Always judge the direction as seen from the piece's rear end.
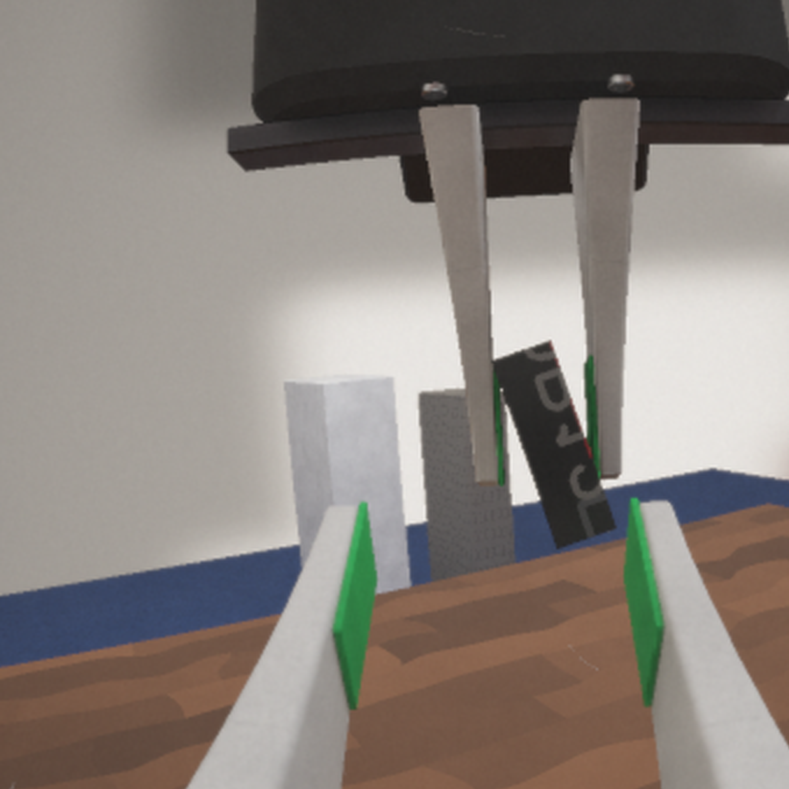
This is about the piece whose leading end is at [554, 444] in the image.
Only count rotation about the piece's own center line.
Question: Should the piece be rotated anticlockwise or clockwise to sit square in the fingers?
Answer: anticlockwise

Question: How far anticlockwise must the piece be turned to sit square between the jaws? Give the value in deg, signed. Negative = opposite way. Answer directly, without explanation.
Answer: 16
